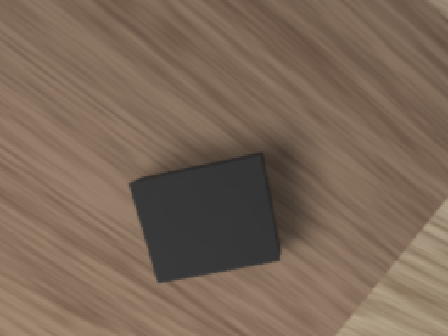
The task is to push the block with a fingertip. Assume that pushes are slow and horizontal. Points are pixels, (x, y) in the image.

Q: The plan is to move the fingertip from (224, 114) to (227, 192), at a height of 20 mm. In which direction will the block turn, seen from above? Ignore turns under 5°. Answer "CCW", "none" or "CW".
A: CW
